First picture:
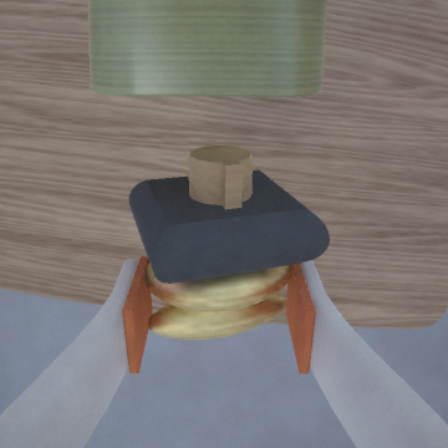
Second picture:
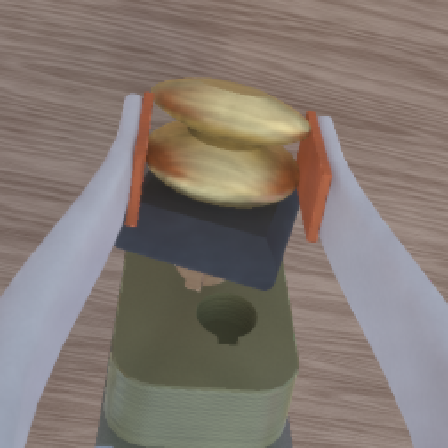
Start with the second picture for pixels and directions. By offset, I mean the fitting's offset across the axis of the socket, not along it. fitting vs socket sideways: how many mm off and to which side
8.2 mm, left
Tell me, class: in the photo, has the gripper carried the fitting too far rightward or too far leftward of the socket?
It has carried it too far leftward.
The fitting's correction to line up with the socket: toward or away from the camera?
Away
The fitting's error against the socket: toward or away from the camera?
Toward
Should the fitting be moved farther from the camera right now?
Yes
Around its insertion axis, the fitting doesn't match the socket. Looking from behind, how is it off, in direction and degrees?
Clockwise by 17°
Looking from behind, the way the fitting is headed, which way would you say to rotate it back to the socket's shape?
Counterclockwise.
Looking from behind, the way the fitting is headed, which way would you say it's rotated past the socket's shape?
Clockwise.
